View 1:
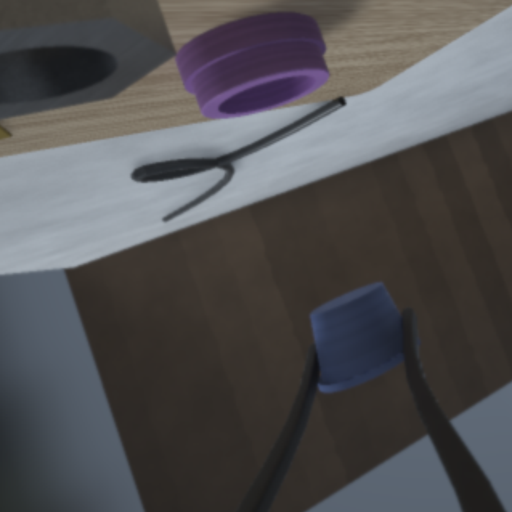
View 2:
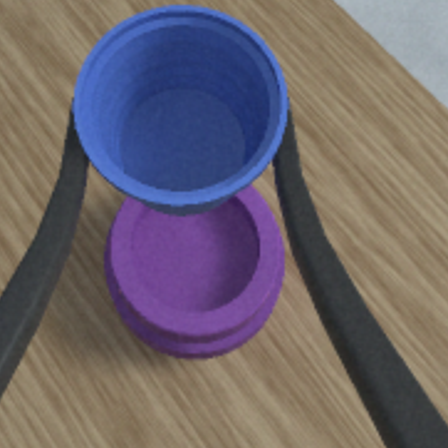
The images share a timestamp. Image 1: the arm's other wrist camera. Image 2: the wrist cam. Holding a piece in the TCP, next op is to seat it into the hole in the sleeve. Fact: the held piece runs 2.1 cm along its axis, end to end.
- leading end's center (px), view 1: [346, 297]
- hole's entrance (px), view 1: [268, 95]
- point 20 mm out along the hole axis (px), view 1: [290, 153]
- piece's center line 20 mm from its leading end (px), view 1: [370, 361]
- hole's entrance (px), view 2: [194, 243]
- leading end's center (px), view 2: [182, 148]
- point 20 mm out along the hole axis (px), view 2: [195, 215]
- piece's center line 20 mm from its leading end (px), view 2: [180, 99]
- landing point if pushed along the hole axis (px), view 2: [184, 263]
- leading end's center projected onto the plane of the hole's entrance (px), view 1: [270, 90]
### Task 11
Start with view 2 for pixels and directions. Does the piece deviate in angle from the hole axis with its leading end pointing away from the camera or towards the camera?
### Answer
away
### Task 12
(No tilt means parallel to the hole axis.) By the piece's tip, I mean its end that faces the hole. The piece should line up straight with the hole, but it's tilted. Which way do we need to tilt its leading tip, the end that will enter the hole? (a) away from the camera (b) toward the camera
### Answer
b
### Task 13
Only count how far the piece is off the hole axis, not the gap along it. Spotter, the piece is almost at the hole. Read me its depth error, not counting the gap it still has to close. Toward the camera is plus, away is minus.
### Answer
+4.7 mm
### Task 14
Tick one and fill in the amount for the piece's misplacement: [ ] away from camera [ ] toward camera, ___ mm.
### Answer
Toward camera, 4.7 mm
